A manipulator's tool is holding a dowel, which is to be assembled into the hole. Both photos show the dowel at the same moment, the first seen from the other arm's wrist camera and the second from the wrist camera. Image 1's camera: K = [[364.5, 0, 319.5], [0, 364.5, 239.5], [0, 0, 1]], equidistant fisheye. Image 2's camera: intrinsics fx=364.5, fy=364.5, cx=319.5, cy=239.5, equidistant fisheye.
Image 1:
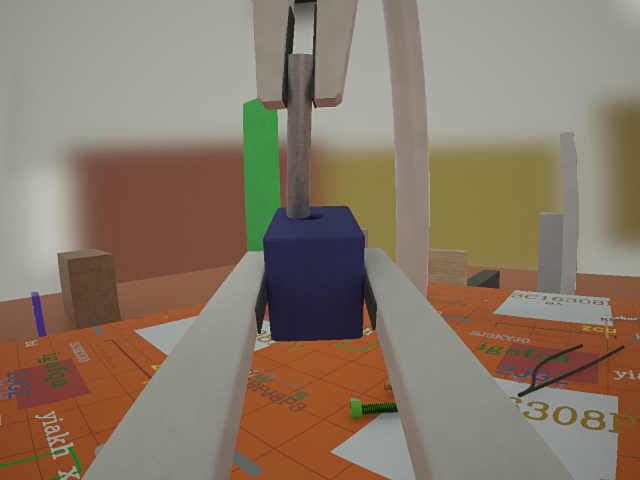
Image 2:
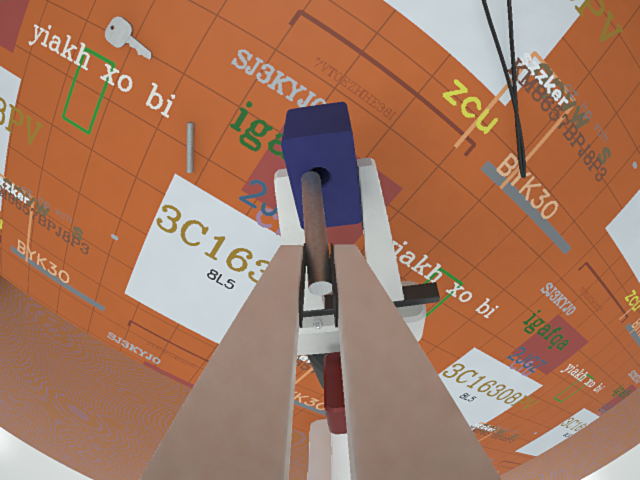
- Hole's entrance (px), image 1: [308, 216]
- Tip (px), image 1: [297, 215]
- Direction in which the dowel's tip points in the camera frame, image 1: [-0.03, 0.92, 0.38]
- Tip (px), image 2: [310, 178]
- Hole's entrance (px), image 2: [319, 177]
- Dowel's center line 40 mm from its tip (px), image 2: [319, 275]
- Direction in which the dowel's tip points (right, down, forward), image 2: [-0.08, -0.75, 0.66]
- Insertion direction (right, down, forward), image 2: [-0.01, -0.68, 0.74]
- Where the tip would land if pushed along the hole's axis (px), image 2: [310, 178]
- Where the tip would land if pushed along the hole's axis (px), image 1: [298, 216]

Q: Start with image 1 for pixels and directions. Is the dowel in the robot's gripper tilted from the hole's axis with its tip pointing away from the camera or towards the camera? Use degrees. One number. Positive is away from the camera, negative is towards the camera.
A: 7

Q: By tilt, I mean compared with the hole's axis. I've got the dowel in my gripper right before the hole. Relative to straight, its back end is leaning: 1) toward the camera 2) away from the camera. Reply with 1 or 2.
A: 1

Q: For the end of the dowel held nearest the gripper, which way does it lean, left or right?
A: right

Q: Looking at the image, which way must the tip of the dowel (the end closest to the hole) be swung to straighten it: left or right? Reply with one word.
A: right

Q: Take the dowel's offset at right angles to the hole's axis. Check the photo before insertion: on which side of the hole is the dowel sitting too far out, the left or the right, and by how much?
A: The left, 2.9 mm
